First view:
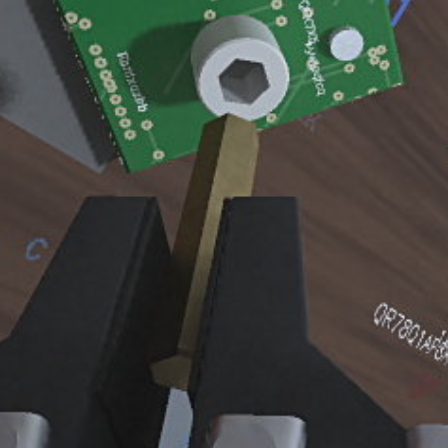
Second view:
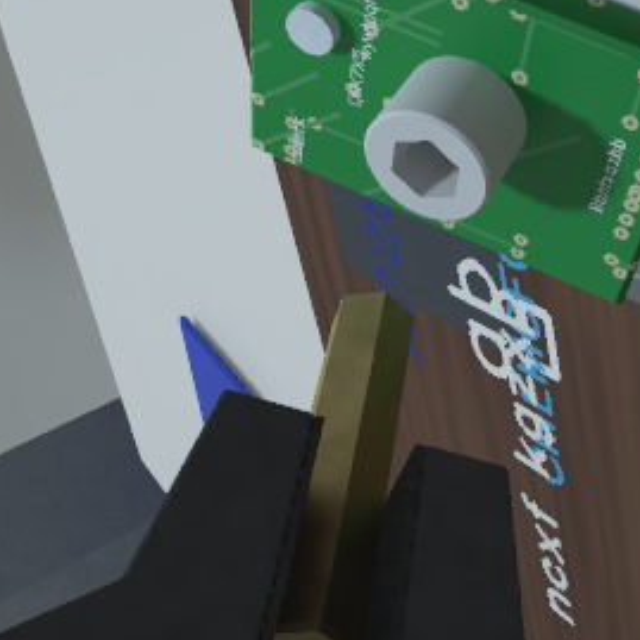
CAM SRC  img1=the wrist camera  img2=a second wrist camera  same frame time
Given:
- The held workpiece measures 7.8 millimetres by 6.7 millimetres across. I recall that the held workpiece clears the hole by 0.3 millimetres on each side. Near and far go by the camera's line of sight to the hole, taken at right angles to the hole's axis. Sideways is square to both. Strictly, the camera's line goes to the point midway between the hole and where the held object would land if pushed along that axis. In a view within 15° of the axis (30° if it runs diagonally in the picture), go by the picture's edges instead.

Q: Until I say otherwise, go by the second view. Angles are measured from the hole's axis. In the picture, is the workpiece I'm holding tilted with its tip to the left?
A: Yes
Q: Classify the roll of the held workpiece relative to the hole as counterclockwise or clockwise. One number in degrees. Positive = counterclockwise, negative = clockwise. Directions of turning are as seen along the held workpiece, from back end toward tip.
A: -9.6
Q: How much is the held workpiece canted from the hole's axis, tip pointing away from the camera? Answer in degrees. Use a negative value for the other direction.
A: +15.1
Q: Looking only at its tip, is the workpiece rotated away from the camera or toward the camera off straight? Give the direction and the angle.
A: Away from the camera, 15.1°
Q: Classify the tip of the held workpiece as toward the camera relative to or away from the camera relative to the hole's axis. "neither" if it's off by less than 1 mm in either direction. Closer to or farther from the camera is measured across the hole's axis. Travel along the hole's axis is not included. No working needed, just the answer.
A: away
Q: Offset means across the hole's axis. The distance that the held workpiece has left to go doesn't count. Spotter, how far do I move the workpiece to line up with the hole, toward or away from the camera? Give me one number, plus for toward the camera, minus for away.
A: +1.3 mm
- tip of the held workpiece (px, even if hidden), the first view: (232, 132)
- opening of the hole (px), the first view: (243, 82)
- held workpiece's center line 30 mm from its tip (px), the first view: (189, 344)
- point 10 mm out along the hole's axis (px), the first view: (253, 112)
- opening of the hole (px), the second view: (424, 170)
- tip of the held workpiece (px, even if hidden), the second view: (373, 317)
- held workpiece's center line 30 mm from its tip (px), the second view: (313, 614)
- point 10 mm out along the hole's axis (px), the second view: (379, 233)
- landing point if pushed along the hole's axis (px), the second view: (452, 198)
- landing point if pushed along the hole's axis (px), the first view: (217, 75)
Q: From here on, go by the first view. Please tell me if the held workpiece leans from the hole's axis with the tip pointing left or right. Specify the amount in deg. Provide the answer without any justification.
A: right, 18.1°
